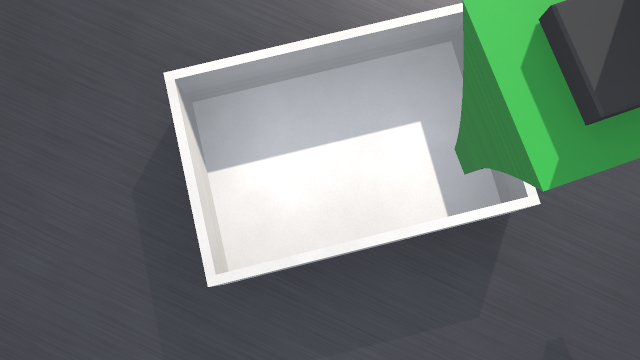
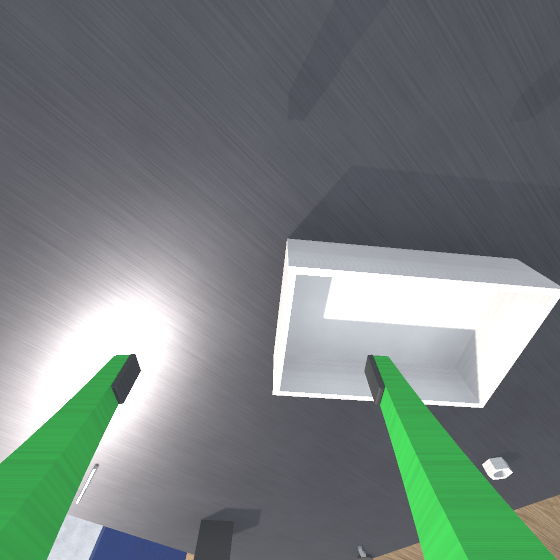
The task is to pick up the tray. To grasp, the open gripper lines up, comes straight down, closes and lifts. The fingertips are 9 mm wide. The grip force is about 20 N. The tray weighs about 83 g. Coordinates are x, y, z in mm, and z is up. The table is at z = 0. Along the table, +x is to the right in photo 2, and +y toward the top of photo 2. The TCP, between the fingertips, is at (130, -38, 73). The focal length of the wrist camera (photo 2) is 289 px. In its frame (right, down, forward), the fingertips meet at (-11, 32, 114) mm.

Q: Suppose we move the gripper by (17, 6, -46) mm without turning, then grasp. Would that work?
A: Yes

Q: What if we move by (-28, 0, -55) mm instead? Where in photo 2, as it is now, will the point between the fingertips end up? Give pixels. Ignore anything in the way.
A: (209, 287)

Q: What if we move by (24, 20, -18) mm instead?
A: (311, 294)

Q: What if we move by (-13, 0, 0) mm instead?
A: (218, 362)

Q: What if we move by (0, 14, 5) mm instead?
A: (249, 343)

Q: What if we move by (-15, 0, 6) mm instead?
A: (211, 375)

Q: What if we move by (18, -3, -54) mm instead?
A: (291, 293)

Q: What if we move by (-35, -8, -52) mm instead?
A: (199, 303)

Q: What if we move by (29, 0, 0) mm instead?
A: (326, 362)
